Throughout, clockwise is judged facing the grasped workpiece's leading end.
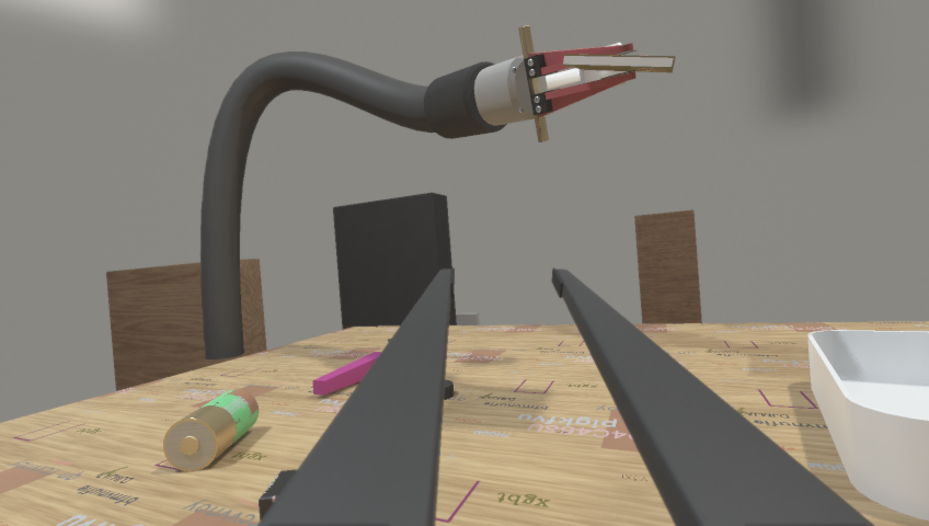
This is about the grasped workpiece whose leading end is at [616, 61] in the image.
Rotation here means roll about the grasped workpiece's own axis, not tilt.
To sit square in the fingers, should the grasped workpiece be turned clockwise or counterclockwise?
Counterclockwise
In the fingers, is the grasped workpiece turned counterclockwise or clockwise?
Clockwise
